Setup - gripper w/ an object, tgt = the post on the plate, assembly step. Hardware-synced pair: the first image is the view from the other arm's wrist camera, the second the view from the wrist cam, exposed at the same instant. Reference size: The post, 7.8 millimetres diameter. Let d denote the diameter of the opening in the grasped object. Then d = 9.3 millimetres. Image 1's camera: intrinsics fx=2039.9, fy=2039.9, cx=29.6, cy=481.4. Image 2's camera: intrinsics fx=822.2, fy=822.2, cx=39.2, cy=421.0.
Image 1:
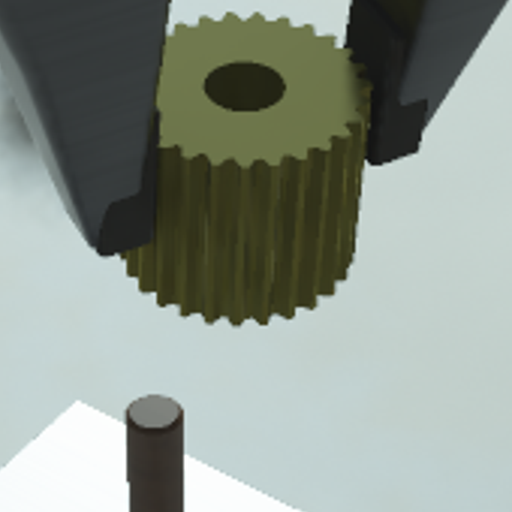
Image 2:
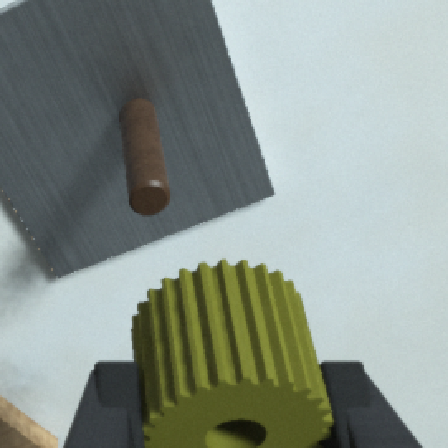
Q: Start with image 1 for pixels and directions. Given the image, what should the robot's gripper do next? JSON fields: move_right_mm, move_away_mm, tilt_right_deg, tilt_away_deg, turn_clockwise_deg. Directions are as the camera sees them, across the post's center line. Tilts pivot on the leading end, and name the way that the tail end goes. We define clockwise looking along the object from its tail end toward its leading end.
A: {"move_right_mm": -10.5, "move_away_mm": 0.1, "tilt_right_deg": -2, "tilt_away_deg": 3, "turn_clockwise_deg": 0}
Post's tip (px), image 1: (154, 411)
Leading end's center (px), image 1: (236, 245)
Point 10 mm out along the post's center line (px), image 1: (152, 354)
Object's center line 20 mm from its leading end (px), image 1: (243, 114)
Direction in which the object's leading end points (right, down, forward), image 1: [0.04, 0.67, 0.74]
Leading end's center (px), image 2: (215, 322)
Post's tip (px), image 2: (149, 200)
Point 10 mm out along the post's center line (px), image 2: (154, 234)
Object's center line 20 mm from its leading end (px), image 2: (232, 416)
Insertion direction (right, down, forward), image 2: [0.00, -0.77, 0.64]
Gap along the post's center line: 27.6 mm
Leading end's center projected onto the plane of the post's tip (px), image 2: (195, 222)
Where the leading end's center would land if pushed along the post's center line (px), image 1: (234, 411)
